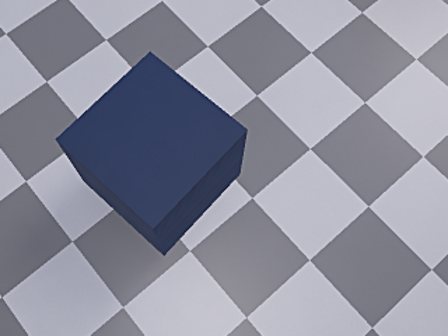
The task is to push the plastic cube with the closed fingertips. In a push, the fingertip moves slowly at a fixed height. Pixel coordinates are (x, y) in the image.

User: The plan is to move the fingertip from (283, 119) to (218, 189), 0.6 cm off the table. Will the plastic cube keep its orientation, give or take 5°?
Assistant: No
